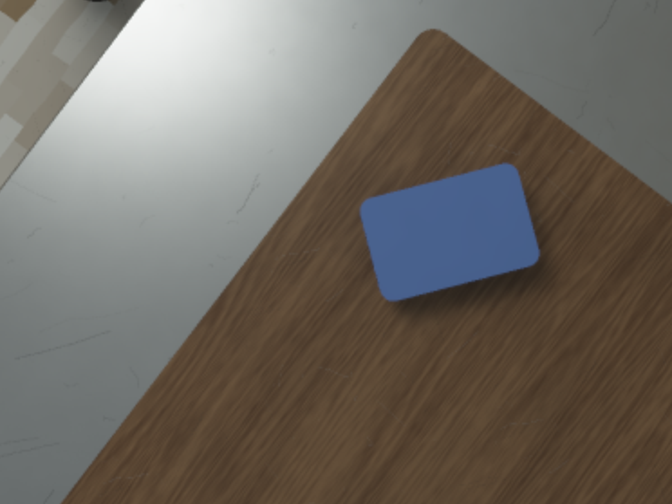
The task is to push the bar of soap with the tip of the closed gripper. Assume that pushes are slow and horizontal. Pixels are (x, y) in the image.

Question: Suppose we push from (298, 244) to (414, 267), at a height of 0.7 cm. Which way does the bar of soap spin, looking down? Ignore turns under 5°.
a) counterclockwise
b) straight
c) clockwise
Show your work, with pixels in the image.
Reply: In the image, it goes mostly right.
The center of mass is at (446, 232).
The push's line passes below the center of mass.
Pushing right, below the center of mass, turns it counterclockwise.
Answer: a
